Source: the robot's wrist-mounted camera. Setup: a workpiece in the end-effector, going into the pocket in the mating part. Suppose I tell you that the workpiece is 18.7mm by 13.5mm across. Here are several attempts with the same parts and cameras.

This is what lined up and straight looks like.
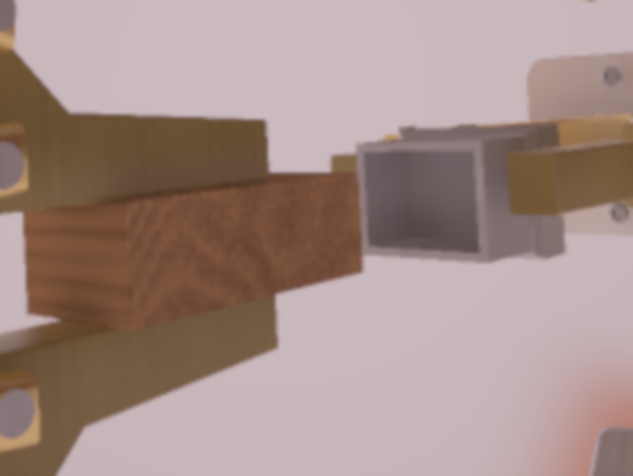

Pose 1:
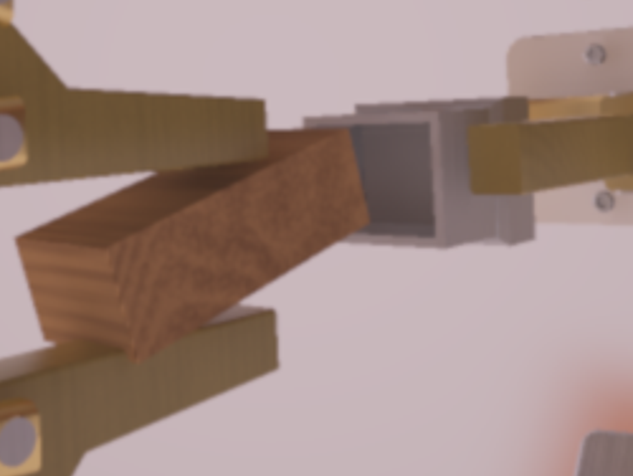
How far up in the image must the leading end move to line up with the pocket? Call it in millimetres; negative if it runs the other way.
-1.9
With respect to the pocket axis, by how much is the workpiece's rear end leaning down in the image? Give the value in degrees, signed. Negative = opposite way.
14.8
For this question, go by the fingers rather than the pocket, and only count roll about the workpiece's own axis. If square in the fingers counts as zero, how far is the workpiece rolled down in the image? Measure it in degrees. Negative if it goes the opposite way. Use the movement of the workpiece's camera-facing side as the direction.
0.6
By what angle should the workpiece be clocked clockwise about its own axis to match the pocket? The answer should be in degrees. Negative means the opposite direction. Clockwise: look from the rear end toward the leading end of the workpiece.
0.0
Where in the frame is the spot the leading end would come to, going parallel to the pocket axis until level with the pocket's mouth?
(347, 169)
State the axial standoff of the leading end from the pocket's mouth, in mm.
8.9

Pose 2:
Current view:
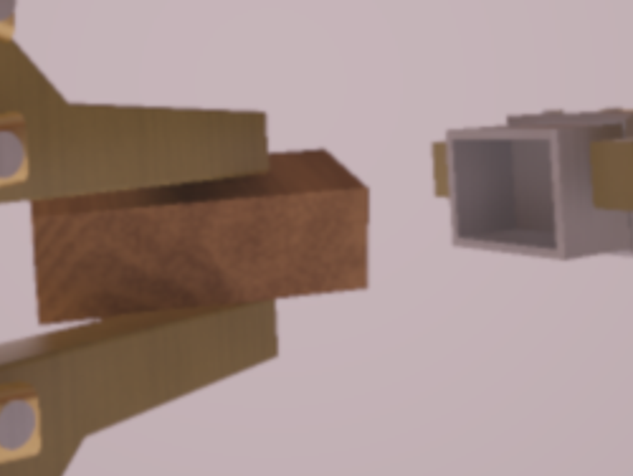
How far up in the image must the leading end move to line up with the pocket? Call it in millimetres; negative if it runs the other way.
0.6
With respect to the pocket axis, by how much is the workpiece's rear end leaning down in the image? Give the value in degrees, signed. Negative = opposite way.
-1.8
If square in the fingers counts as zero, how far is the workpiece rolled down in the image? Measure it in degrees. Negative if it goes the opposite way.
13.7
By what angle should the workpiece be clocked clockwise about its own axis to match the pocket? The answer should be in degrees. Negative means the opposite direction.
-13.4
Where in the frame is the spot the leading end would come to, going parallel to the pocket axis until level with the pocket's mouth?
(516, 193)
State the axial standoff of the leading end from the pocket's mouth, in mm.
31.0

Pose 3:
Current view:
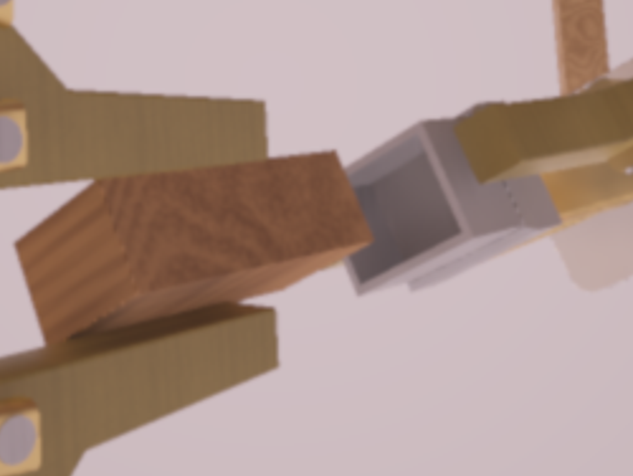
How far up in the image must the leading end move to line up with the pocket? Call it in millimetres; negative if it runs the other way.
-0.6
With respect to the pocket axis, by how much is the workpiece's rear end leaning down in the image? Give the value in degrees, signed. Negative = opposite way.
0.0
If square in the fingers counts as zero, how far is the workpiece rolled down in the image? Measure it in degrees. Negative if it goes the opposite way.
-25.1
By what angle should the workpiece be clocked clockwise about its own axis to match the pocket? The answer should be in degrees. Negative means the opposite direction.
0.0
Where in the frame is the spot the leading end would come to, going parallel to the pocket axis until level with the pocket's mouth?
(382, 207)
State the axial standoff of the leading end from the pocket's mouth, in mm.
17.0

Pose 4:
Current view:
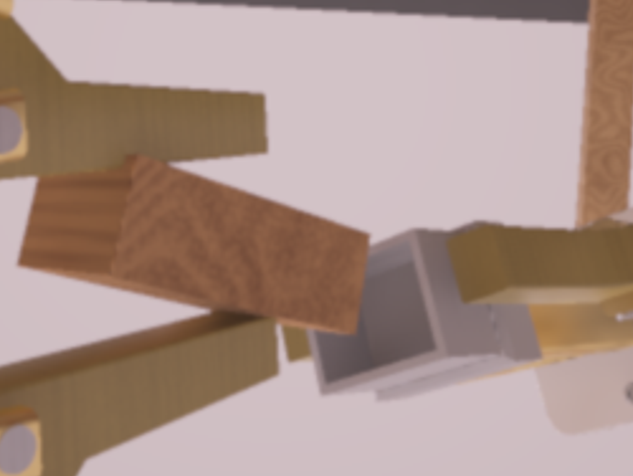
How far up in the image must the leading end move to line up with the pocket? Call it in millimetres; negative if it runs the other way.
-4.8
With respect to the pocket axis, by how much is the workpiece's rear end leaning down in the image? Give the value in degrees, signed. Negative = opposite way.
-9.7
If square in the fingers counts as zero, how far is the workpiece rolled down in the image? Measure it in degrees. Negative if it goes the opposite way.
-0.6
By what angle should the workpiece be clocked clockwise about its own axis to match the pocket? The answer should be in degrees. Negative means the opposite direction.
-20.5
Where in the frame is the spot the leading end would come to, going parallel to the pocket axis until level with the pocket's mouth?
(369, 280)
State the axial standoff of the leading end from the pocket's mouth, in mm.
13.0

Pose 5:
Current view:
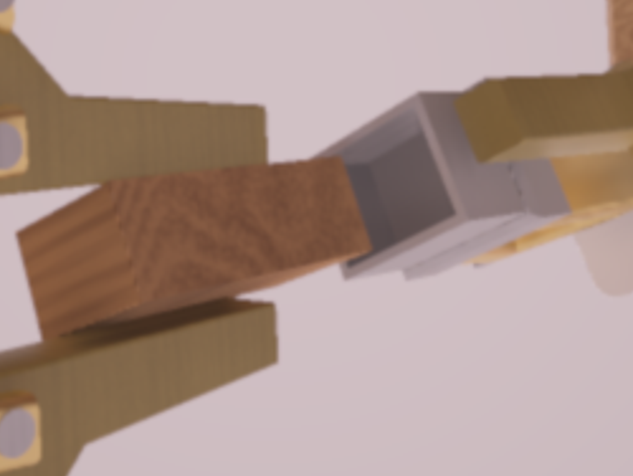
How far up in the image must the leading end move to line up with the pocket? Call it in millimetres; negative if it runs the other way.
3.4
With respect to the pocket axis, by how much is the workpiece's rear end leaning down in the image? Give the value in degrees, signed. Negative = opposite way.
1.7
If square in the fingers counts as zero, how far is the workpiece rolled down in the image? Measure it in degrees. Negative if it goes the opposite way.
-19.4
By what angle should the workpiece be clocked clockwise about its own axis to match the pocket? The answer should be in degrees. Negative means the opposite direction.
-4.1
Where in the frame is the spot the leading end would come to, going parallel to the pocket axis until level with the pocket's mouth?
(340, 218)
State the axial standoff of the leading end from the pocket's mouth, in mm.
6.8

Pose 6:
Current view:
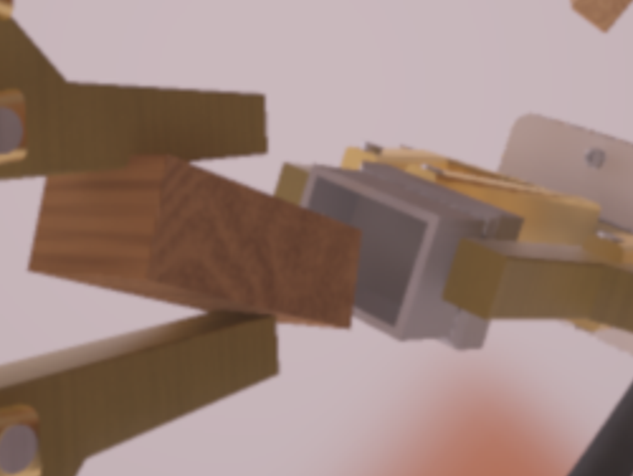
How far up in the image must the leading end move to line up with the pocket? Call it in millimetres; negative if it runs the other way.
4.2
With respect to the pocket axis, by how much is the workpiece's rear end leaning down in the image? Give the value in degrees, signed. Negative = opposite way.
-9.2
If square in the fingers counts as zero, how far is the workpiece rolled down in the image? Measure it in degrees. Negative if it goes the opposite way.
-0.2
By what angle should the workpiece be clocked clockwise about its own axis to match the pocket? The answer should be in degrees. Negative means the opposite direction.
19.4
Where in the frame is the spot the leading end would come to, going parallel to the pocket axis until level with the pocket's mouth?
(346, 276)
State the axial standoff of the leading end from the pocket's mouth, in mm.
11.4

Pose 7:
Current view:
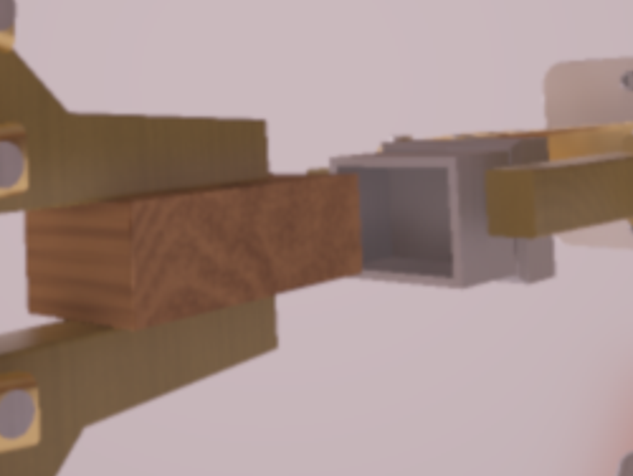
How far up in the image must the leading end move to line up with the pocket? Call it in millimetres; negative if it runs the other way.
-1.9
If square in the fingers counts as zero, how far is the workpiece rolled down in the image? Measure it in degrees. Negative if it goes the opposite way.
0.2
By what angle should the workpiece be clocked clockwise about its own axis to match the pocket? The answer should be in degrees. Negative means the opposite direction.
-0.2
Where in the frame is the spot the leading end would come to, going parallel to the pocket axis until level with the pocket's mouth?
(377, 209)
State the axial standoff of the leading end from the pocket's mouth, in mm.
15.8
